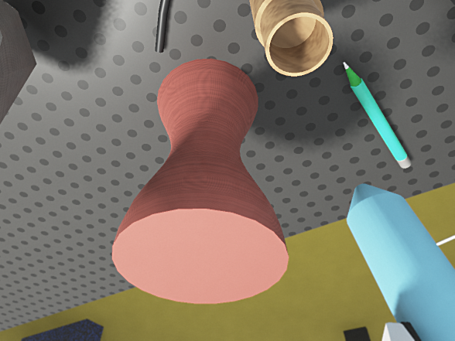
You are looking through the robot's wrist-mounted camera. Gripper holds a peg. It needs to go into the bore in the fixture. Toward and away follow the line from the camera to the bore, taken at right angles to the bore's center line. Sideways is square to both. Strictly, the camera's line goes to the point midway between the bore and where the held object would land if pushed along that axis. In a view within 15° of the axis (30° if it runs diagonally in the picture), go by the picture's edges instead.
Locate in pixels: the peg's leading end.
(361, 188)
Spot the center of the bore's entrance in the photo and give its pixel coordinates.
(298, 46)
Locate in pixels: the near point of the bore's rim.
(288, 20)
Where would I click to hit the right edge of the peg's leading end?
(368, 185)
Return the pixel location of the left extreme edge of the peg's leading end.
(354, 191)
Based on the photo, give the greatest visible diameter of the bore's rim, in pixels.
63
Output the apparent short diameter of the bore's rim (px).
53
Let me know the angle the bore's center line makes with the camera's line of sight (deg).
27
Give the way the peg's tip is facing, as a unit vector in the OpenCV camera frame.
[-0.08, -0.64, 0.77]
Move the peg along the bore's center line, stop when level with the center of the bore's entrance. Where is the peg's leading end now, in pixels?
(331, 117)
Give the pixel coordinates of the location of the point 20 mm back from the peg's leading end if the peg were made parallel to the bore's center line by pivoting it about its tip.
(383, 240)
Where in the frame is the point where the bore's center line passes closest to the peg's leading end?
(324, 109)
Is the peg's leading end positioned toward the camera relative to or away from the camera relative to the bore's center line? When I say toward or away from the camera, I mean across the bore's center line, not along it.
away
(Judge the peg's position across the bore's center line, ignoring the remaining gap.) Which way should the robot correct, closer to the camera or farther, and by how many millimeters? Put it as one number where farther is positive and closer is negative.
-36.1 mm
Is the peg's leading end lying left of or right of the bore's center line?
right
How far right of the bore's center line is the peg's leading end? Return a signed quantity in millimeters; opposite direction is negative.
0.9
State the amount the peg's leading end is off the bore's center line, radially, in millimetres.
36.1
